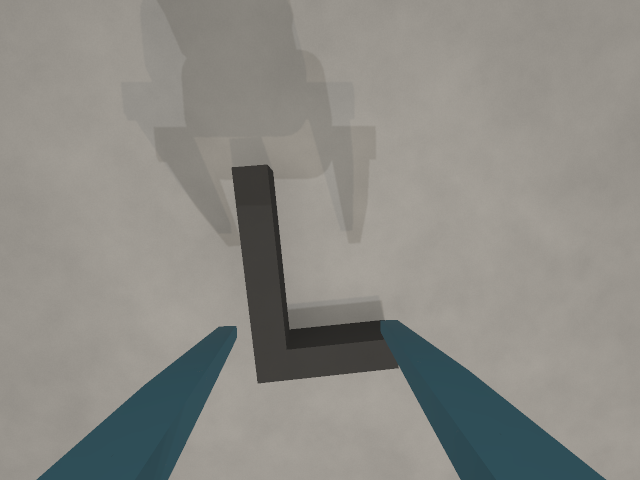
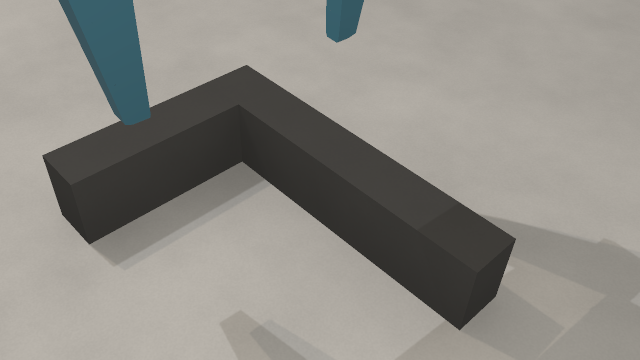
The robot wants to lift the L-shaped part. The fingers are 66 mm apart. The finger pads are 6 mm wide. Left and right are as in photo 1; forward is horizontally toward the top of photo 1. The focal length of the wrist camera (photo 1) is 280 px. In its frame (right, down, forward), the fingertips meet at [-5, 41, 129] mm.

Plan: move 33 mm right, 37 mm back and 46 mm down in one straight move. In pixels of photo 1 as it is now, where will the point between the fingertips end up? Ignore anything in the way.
[359, 350]

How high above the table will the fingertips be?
13 mm

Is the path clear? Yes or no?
No
